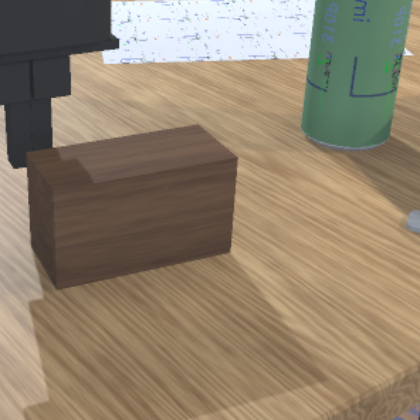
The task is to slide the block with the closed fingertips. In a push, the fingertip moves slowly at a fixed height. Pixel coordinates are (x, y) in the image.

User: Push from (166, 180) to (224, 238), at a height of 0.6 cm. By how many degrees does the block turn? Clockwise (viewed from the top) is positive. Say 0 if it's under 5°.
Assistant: 42
